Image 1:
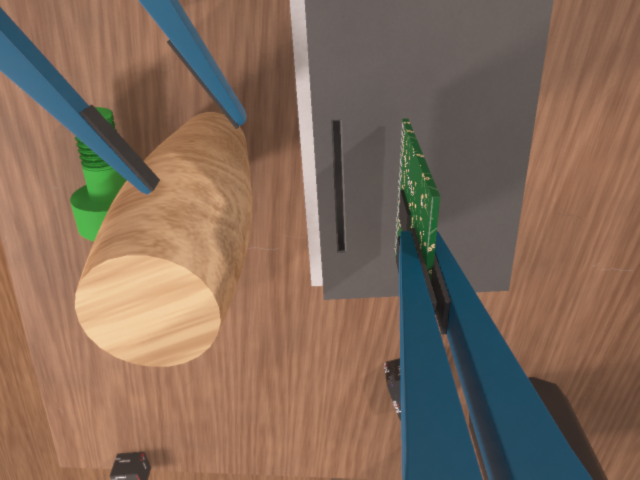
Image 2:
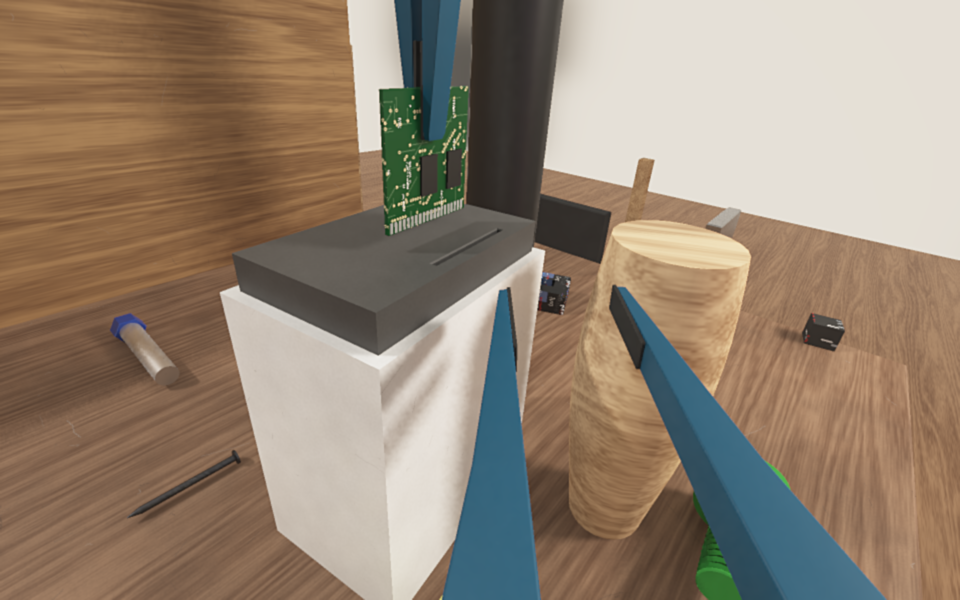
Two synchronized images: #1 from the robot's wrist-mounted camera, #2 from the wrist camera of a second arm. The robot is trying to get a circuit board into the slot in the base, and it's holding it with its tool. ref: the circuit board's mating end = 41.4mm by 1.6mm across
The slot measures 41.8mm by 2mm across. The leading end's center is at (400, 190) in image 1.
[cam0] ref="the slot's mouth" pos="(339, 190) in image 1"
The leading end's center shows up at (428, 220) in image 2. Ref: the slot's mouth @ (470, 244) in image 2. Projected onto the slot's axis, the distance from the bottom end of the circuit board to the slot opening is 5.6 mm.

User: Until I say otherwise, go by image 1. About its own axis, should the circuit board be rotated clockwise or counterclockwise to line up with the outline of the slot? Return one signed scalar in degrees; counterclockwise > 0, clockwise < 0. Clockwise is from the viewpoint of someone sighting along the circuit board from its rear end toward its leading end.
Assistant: 2
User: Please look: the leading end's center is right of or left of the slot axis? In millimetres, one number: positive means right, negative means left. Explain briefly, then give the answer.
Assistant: Leading end at (400, 190), slot at (339, 190)
Gap along the axis ≈ 5.6 mm
Pushed straight in, it lands at (398, 181)
Its miss has a component of 59.6 px right
Scale that way ≈ 3.51 px/mm
Offset = 59.6 / 3.51 = 17.0 mm
Final answer: 17.0
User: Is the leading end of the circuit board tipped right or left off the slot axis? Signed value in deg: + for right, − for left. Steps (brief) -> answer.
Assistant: Leading end at (400, 190)
10 mm back along its center line: (405, 207)
If it were straight, that would be at (405, 207)
The difference has a component of 0.0 px left
At about 3.86 px/mm, that's 0.0 / 3.86 = 0.0 mm
Its rear end leans asin(0.0 / 10) = 0° that way
Final answer: 0
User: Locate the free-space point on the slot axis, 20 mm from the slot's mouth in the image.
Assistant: (342, 226)
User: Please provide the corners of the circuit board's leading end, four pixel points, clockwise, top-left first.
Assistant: (402, 119), (408, 119), (399, 252), (394, 252)
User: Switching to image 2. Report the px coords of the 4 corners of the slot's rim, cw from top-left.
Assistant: (431, 263), (497, 228), (501, 229), (436, 265)
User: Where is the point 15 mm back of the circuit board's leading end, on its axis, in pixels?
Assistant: (428, 178)
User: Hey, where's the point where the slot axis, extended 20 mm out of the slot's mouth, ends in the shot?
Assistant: (472, 188)
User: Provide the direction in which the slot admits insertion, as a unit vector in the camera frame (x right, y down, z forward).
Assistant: [-0.06, 0.88, 0.47]
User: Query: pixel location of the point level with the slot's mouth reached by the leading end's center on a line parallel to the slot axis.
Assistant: (428, 235)
